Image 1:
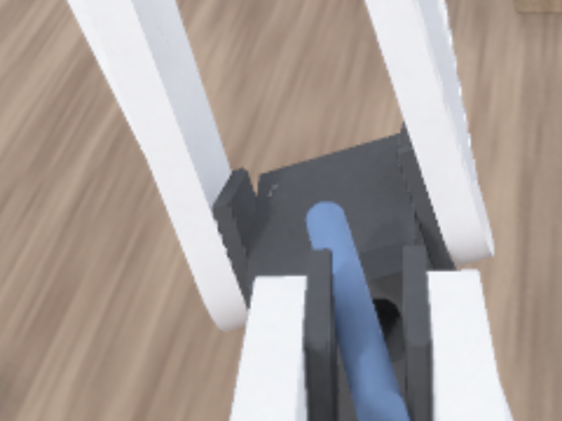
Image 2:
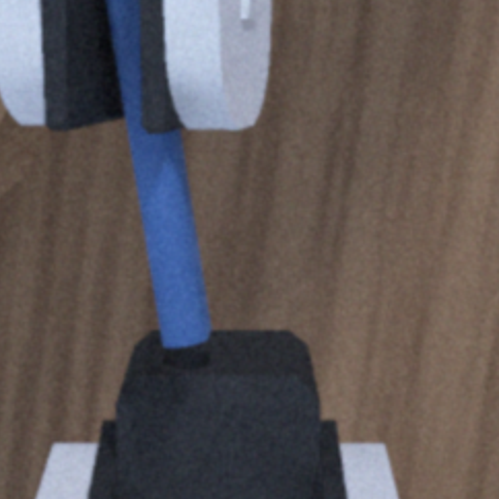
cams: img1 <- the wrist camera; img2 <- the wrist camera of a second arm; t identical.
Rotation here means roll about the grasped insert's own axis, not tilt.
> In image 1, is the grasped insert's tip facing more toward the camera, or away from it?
away
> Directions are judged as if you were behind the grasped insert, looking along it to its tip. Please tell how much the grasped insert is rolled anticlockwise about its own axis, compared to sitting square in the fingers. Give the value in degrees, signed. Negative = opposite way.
12.6
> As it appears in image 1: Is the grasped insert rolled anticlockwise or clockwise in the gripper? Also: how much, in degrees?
anticlockwise, 12.6 deg
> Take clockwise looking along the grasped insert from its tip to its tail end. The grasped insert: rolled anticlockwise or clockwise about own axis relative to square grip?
clockwise
